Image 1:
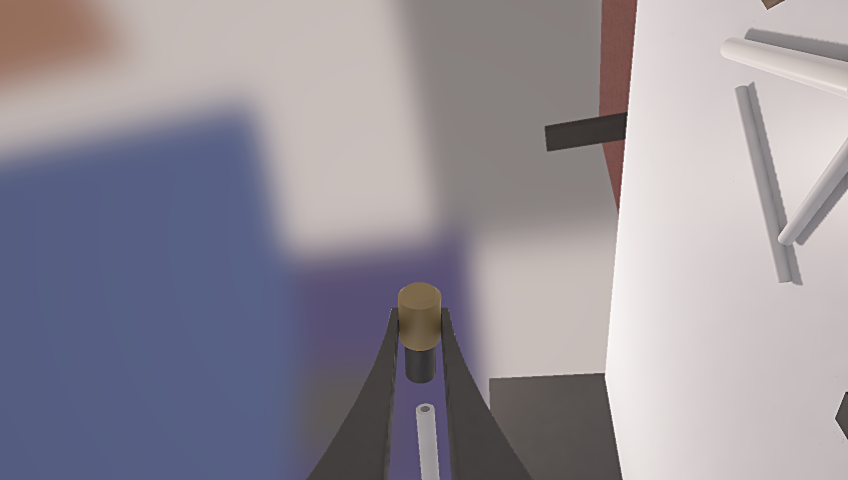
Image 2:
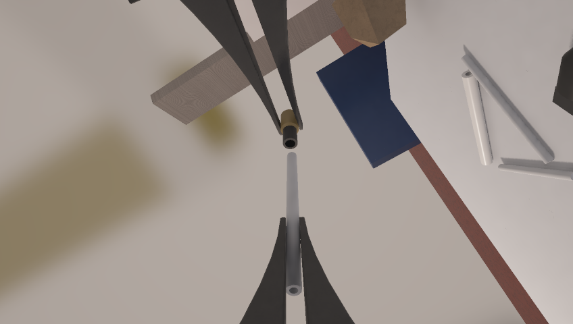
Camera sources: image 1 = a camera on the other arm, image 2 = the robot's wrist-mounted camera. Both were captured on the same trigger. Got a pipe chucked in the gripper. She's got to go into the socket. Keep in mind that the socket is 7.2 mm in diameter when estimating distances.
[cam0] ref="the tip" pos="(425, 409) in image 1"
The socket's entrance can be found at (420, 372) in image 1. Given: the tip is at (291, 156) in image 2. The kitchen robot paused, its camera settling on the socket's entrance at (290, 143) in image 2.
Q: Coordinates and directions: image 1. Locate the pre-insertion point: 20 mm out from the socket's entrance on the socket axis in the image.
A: (421, 413)
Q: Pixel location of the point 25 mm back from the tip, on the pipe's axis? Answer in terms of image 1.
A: (429, 468)
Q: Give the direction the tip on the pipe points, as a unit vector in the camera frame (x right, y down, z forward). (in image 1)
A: [-0.07, -0.96, -0.26]
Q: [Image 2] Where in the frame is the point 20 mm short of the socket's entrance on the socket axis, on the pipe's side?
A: (291, 163)
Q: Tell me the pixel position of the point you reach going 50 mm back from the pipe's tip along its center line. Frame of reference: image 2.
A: (292, 201)
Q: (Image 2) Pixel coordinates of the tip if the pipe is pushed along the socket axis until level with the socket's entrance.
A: (291, 141)
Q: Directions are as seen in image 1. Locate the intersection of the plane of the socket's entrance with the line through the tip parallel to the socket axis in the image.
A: (424, 376)
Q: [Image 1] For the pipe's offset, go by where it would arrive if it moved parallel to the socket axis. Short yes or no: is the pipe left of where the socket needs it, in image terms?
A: No
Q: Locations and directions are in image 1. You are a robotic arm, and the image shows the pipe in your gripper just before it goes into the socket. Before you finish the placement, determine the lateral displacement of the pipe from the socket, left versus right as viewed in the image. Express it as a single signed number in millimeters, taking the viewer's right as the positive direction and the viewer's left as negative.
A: +1.4 mm
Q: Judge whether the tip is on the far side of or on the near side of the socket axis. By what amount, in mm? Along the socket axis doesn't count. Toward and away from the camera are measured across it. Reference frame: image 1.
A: near side, 2.1 mm
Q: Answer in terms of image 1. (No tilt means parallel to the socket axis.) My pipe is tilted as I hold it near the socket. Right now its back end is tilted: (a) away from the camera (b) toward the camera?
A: b
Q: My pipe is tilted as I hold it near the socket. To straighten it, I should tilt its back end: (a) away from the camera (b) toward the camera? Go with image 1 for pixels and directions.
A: a
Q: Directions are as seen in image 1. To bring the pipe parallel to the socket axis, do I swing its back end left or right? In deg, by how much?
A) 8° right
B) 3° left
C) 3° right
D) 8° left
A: B
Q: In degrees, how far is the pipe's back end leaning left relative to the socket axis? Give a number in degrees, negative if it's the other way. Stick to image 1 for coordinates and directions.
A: -3
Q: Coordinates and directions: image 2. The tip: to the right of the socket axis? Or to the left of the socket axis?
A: right
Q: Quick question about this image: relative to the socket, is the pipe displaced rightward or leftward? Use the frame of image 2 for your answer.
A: It's displaced rightward.
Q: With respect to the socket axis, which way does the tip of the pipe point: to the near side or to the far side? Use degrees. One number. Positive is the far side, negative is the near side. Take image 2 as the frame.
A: 15
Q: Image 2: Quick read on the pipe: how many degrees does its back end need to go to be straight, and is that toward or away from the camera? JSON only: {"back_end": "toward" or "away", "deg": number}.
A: {"back_end": "away", "deg": 15}
